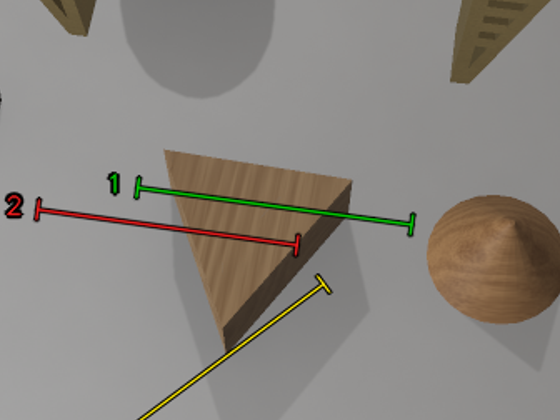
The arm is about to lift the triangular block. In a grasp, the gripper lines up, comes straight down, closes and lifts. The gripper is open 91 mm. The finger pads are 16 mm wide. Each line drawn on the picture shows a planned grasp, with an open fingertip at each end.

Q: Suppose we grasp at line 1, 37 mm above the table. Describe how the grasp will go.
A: The fingers miss it, and close on air.
